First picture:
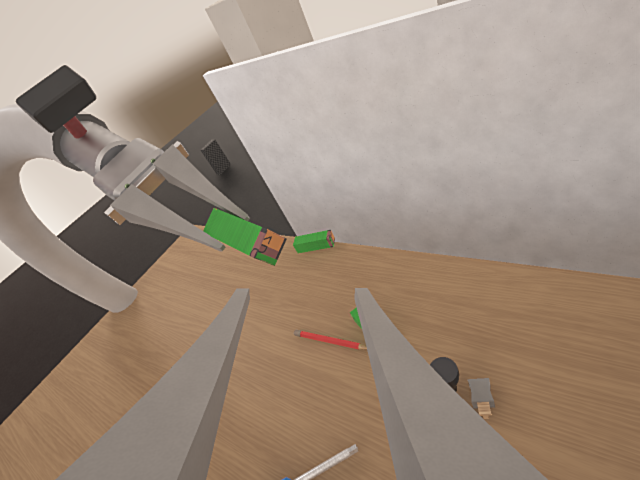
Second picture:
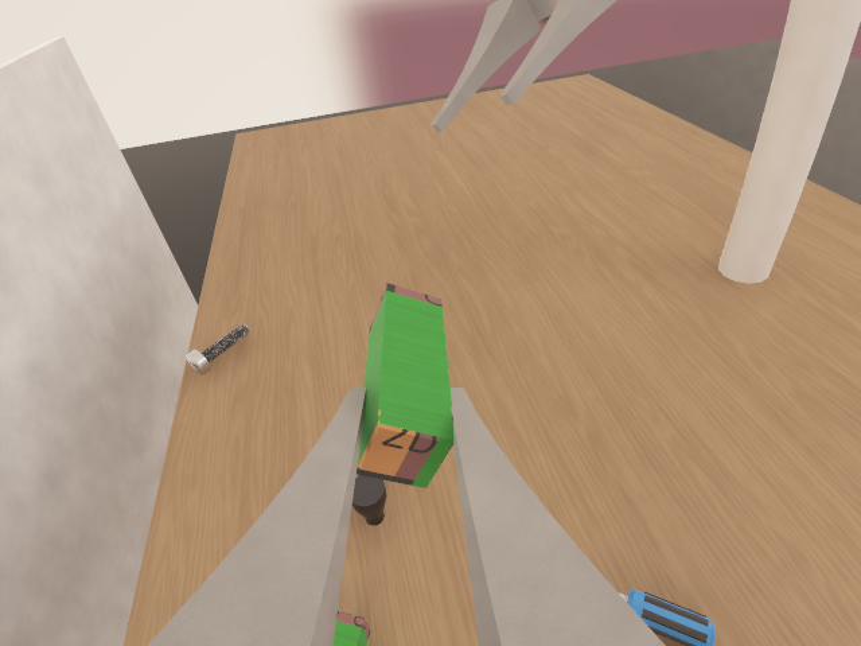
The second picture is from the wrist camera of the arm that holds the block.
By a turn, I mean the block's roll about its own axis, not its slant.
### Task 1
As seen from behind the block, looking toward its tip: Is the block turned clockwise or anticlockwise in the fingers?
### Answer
Clockwise
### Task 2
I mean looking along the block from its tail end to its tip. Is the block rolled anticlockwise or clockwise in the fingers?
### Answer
Clockwise
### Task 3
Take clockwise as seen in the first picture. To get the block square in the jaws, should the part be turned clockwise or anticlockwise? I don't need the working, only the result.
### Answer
Clockwise
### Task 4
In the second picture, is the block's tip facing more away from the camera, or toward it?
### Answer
Away
